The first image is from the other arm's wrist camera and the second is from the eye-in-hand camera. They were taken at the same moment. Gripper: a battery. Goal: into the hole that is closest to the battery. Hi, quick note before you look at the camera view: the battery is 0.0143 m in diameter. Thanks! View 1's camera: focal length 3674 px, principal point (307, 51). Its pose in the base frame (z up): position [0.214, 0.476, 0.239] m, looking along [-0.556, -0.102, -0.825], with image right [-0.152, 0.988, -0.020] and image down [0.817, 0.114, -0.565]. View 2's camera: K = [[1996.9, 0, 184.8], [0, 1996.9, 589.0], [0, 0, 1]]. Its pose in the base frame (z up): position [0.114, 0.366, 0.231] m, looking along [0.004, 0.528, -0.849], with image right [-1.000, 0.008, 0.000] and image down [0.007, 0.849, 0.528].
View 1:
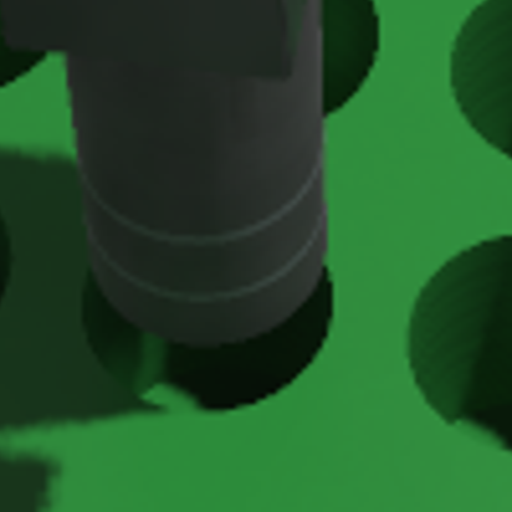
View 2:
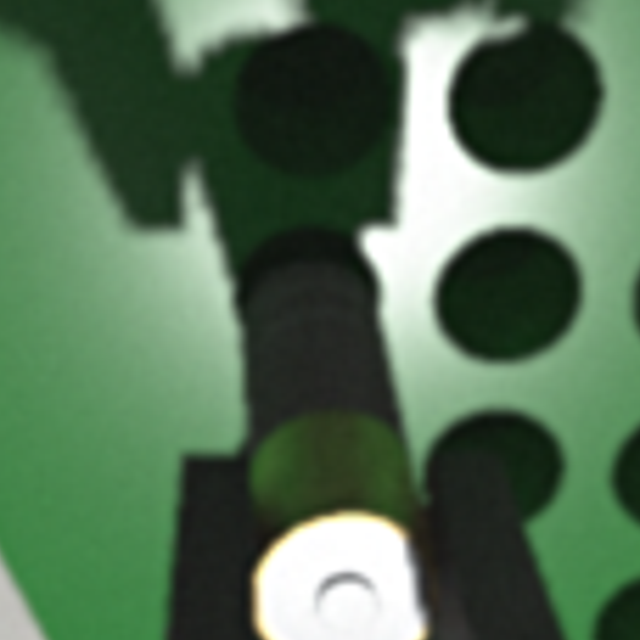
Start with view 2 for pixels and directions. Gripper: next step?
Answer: It's lined up and straight, so push it straight in.

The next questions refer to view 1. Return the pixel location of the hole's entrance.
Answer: (207, 301)

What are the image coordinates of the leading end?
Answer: (208, 245)

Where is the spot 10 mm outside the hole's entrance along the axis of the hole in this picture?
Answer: (200, 216)

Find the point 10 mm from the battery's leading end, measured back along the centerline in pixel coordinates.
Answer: (201, 154)

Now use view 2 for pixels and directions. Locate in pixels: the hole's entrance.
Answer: (307, 297)

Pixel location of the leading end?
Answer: (310, 328)

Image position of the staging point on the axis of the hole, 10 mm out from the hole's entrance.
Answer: (312, 339)

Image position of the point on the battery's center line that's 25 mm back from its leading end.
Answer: (326, 447)

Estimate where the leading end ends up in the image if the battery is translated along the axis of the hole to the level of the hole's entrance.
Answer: (307, 300)

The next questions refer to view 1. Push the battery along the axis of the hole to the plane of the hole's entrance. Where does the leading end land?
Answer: (213, 302)

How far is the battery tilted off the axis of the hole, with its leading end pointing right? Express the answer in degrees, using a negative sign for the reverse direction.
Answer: 0

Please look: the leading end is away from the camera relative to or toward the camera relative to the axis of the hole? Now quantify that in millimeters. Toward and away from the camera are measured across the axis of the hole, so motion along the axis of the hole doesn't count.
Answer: 0.1 mm toward
